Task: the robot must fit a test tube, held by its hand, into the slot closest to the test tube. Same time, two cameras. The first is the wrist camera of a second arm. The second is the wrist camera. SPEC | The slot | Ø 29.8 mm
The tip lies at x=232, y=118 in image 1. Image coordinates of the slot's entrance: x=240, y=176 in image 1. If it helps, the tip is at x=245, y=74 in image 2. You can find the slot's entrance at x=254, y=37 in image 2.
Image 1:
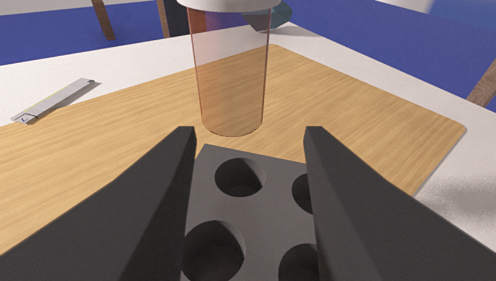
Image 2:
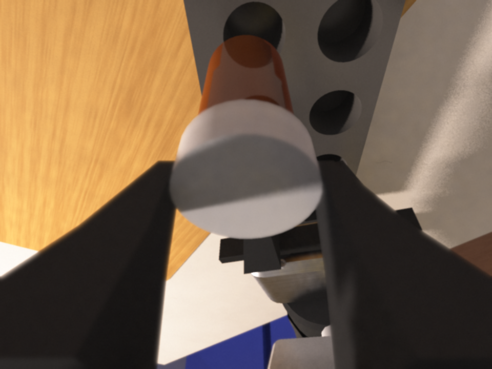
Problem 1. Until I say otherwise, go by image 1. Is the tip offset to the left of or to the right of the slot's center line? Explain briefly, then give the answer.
Tip at x=232, y=118, slot at x=240, y=176
Gap along the axis ≈ 39.8 mm
Pushed straight in, it lands at x=233, y=174
Its miss has a component of 6.3 px left
Scale that way ≈ 1.72 px/mm
Offset = 6.3 / 1.72 = 3.7 mm
Answer: left
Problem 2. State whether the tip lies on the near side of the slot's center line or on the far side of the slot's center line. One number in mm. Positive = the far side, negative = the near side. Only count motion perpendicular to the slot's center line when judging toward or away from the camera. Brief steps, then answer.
Image 1: tip at x=232, y=118, slot at x=240, y=176
Image 2: tip at x=245, y=74, slot at x=254, y=37
Let g be the gap along the axis, d the offset away from image 1's camera, and s the offset to the right in image 1
s ≈ -3.6 mm
In image 1 it looks 26.8 mm out along the axis: 0.64 g + 0.76 d + 0.02 s = 26.8
In image 2 it looks 12.2 mm out along the axis: 0.32 g - 0.91 d - 0.27 s = 12.2
Solving: g = 40.0 mm, d = 1.7 mm
Answer: 1.7
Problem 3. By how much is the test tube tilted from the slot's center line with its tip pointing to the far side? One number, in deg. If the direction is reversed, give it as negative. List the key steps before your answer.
If it were straight, the test tube would be seen about 53° from end-on
It's seen about 53° from end-on
Its back end leans 53 - 53 = 0°
Answer: 0
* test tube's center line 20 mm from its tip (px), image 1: x=231, y=80
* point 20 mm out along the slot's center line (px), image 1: x=240, y=151
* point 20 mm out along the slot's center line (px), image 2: x=255, y=54
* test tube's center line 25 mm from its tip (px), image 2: x=245, y=109
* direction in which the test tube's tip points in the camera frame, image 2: [0.00, -0.71, 0.70]
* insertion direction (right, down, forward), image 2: [0.00, -0.71, 0.70]
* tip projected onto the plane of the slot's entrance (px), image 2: x=245, y=37
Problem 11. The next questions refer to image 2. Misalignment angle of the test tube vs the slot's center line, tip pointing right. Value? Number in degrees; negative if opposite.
0
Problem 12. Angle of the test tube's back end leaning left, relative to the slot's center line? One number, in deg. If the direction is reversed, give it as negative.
0
